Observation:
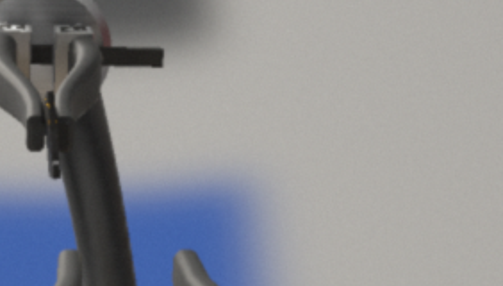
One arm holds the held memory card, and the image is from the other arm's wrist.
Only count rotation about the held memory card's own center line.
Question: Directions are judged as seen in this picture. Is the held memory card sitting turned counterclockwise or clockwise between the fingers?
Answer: counterclockwise
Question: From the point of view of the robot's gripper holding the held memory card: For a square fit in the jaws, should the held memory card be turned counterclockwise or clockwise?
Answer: counterclockwise
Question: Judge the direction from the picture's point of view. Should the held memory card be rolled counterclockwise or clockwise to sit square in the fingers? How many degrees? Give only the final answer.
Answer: clockwise, 5°
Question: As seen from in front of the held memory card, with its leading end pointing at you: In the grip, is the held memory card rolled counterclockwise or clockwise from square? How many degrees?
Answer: counterclockwise, 5°
